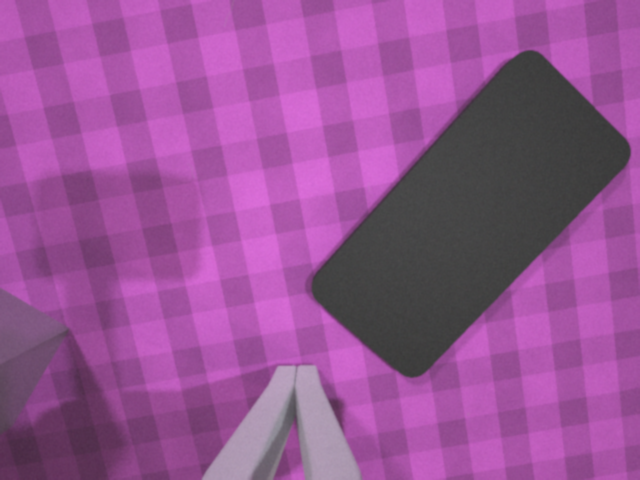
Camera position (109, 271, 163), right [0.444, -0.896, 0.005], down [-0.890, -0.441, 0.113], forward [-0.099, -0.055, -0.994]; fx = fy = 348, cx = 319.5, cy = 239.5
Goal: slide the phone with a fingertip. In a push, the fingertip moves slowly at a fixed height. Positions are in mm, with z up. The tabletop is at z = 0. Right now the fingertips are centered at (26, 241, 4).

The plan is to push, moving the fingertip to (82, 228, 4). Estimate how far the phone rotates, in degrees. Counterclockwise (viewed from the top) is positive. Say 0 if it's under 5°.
0

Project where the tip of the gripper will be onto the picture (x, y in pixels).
(373, 293)
